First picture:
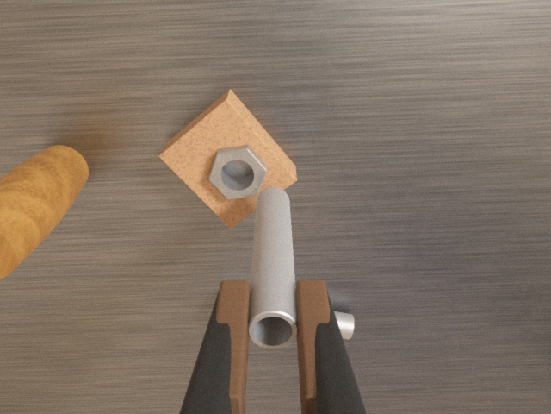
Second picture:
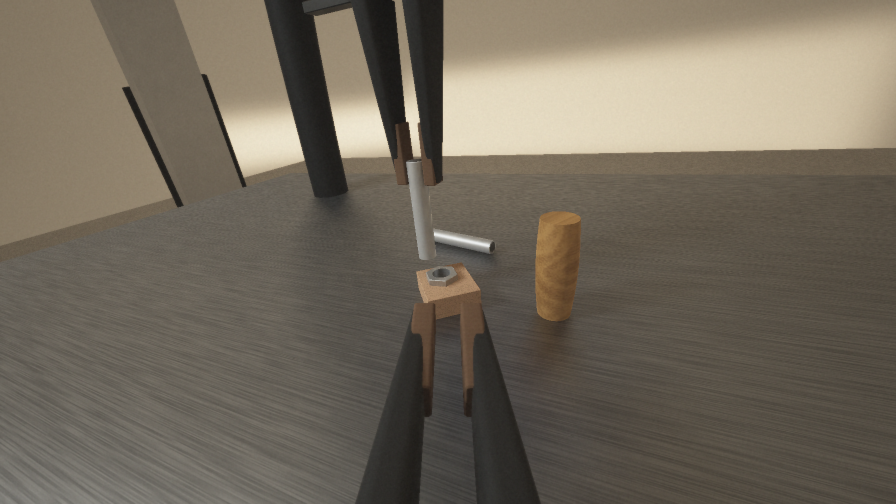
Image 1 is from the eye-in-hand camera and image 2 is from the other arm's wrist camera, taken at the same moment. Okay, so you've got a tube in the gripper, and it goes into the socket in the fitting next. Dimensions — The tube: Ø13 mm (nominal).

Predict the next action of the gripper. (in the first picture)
Move the tube 14.8 mm to the left and 6.4 mm nearer to the camera. Then push it straight in.

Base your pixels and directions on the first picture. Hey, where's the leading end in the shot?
(272, 202)

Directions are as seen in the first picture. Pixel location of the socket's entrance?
(237, 175)

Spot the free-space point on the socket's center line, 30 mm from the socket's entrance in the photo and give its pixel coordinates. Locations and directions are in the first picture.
(231, 211)

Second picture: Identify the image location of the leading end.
(427, 256)

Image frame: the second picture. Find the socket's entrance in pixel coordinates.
(441, 272)

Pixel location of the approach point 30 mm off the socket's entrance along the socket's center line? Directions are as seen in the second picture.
(437, 234)

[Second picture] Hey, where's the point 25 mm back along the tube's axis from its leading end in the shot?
(423, 224)

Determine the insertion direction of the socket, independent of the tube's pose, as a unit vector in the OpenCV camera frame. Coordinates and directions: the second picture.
[0.08, 0.90, 0.44]

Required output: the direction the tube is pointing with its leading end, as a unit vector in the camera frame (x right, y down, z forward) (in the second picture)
[0.08, 0.90, 0.44]

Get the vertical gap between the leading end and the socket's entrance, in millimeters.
8.2

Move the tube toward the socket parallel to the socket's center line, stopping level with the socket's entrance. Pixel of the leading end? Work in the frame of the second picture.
(428, 265)

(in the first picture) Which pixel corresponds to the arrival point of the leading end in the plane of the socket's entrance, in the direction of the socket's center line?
(272, 192)

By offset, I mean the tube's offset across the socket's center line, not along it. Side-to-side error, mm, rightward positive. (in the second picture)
-8.6 mm

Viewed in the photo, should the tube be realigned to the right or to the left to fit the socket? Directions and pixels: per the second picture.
Right
